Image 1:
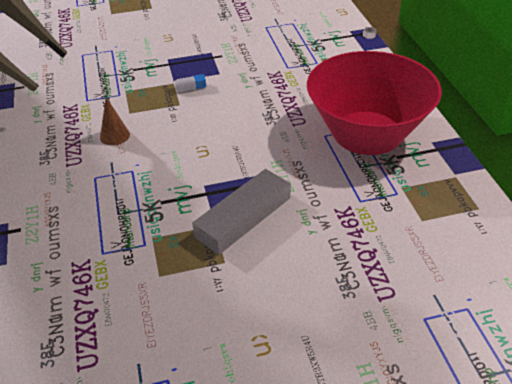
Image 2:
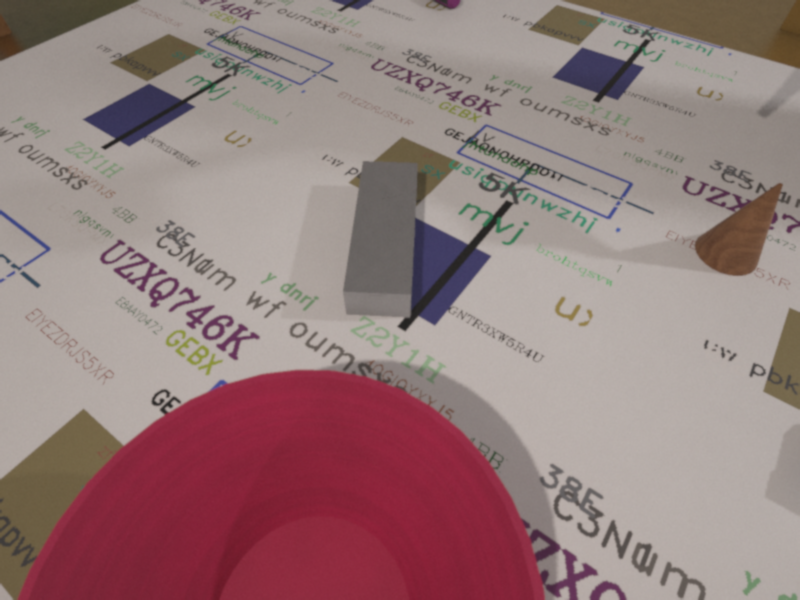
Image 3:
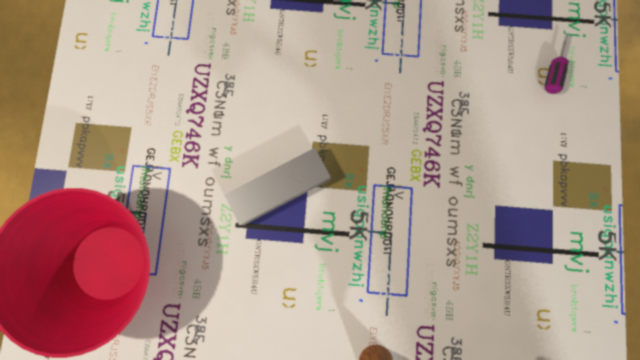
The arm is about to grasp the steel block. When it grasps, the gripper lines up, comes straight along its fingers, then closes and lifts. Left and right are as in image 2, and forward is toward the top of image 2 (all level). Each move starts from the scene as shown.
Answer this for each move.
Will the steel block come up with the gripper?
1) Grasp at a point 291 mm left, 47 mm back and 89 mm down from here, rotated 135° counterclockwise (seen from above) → No
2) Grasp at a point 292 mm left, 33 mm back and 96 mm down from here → No
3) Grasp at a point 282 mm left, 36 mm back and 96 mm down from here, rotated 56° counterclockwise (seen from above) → Yes
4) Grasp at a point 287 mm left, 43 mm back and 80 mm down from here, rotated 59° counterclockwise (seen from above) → Yes
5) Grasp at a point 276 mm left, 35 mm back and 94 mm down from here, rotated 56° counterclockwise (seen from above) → Yes
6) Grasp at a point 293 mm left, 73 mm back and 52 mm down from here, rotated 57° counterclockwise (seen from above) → No
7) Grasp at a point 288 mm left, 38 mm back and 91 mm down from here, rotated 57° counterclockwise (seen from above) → Yes
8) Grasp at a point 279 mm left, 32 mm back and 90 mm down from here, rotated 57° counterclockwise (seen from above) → Yes
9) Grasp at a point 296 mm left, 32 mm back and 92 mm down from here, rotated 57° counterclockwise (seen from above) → Yes
